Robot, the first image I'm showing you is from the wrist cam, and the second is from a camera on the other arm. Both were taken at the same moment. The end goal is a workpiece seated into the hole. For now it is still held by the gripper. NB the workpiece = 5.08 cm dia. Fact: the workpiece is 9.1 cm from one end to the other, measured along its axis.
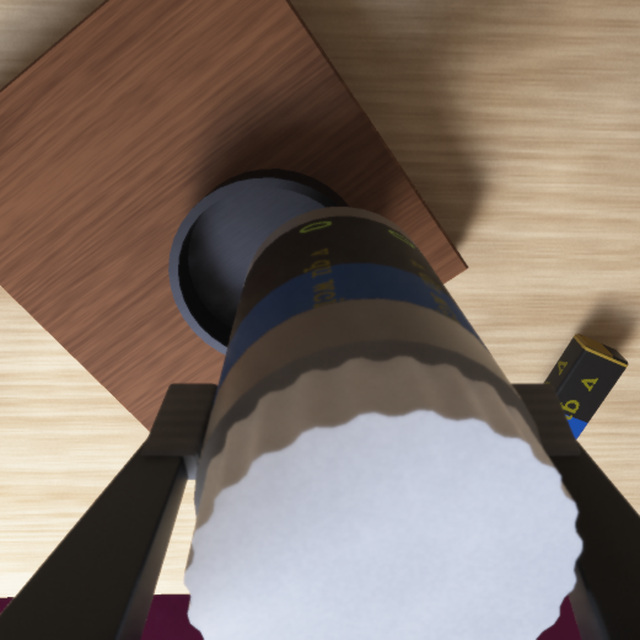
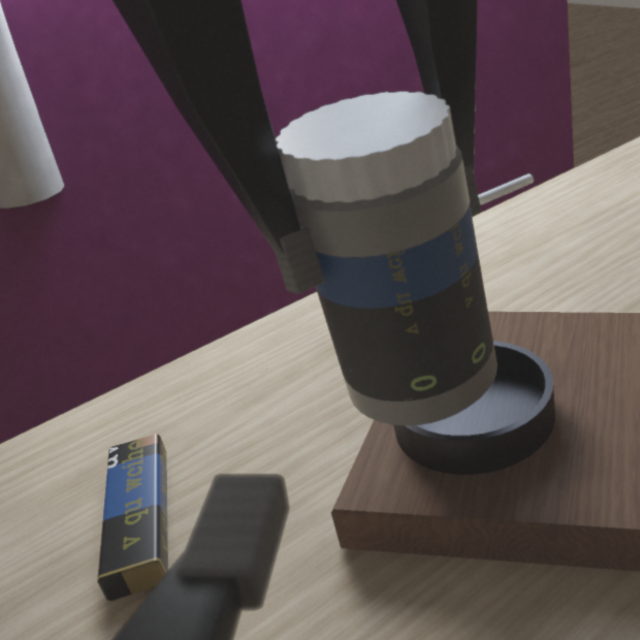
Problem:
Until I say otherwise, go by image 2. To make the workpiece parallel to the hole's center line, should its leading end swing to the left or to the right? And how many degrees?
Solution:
Left, 3°

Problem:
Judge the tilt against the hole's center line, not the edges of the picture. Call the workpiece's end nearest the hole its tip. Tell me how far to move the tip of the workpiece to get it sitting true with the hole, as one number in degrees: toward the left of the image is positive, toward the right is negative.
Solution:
3°

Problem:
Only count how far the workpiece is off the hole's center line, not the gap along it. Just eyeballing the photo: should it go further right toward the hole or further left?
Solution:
It should go further right.

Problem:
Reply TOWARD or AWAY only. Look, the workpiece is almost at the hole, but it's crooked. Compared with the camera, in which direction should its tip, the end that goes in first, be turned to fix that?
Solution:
TOWARD

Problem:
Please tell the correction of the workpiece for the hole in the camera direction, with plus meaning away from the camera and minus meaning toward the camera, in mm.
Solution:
+12.5 mm

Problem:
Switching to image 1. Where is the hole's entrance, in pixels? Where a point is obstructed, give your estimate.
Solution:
(270, 278)

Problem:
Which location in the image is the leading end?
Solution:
(338, 295)

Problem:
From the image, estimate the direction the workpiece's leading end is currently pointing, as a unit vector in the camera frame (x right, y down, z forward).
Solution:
[-0.11, -0.34, 0.93]

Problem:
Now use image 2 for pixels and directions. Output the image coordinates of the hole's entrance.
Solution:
(470, 386)

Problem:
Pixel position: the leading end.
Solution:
(423, 378)

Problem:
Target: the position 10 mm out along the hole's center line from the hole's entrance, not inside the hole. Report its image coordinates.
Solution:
(467, 363)

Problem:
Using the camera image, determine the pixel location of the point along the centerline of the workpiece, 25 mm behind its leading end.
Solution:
(409, 318)

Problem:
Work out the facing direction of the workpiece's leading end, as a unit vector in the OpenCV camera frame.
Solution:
[0.15, 0.82, 0.55]

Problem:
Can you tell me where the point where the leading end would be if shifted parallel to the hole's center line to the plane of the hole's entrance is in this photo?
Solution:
(429, 414)

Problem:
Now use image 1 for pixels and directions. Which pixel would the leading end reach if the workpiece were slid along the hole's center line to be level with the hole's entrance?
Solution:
(338, 276)
